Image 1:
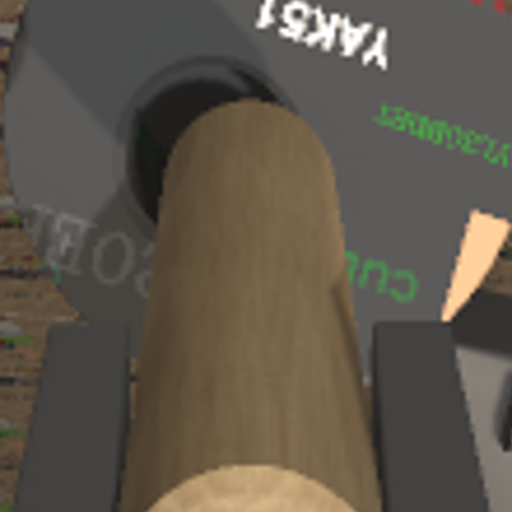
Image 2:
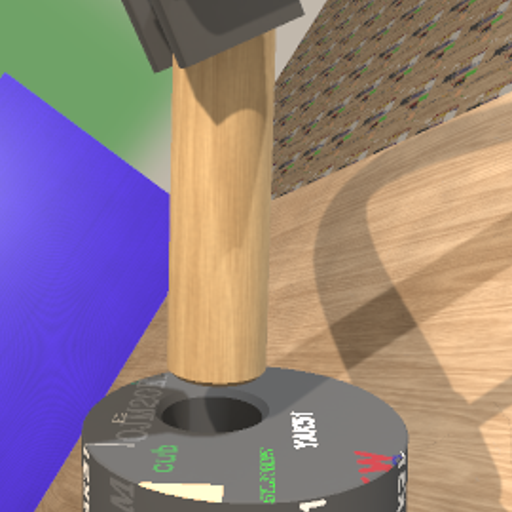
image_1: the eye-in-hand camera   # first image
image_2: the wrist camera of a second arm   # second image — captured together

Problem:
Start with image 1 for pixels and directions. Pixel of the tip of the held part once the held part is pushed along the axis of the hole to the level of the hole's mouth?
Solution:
(249, 160)
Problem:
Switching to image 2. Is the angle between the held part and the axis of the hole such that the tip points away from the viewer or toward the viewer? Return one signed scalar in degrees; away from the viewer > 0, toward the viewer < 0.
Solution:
0
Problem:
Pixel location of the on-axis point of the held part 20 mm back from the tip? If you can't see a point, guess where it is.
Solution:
(219, 244)
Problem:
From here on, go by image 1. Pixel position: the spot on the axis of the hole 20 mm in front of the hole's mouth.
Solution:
(205, 234)
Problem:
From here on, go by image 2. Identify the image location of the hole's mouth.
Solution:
(211, 408)
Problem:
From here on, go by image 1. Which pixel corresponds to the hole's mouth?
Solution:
(210, 158)
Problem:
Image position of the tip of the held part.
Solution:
(249, 187)
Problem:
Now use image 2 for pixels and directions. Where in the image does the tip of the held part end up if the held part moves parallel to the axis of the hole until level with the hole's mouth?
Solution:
(216, 417)
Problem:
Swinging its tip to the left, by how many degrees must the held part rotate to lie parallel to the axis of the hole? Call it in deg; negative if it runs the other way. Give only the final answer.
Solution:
-1
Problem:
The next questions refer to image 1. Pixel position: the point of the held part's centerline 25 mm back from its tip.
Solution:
(249, 289)
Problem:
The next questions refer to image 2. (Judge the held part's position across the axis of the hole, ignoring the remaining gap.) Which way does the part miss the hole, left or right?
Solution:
right
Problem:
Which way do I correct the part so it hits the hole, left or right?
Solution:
left
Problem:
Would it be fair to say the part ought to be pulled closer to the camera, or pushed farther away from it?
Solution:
pushed
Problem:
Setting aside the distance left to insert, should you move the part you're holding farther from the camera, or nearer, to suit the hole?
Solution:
Farther
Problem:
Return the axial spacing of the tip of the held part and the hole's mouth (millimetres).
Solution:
7.5
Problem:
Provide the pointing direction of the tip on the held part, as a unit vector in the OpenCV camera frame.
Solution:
[-0.02, 1.00, 0.08]
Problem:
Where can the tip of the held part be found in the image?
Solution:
(216, 371)
